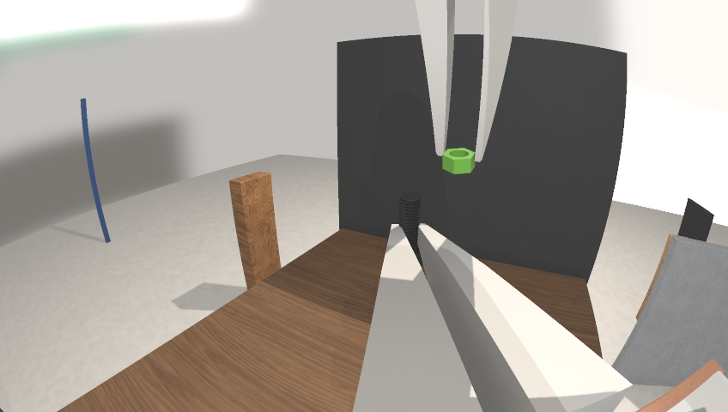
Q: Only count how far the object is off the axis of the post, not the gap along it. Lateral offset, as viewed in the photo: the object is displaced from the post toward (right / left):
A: Right

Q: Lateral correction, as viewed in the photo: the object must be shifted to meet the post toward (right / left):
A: Left

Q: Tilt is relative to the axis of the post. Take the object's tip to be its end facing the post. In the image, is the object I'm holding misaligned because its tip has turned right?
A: Yes

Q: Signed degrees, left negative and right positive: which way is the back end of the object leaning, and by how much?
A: -5°

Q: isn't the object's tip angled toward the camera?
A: no

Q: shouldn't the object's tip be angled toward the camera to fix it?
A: yes

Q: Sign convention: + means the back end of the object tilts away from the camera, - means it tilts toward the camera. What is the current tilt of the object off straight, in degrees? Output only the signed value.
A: -3

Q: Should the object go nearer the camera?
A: Yes

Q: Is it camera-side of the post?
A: No.
